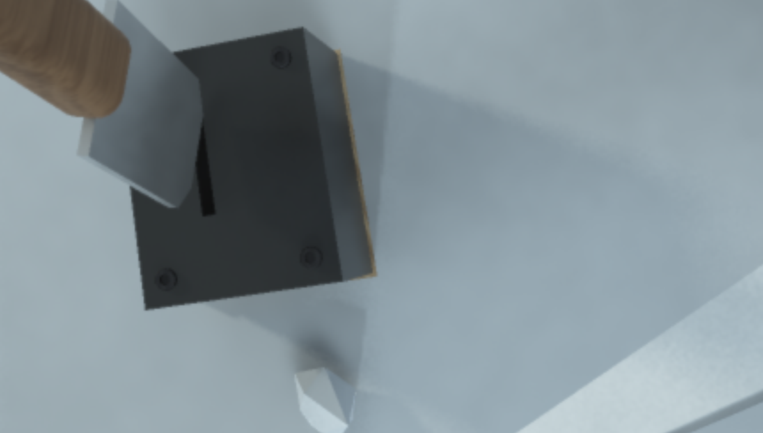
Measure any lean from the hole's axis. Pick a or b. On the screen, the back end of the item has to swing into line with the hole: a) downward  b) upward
a
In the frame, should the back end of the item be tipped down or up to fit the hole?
down
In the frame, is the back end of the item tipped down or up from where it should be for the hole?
up
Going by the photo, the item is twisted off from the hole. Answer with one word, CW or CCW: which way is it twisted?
CW
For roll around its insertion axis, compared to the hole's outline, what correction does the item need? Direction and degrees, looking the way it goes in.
Counterclockwise 15°
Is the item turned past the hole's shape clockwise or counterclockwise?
clockwise
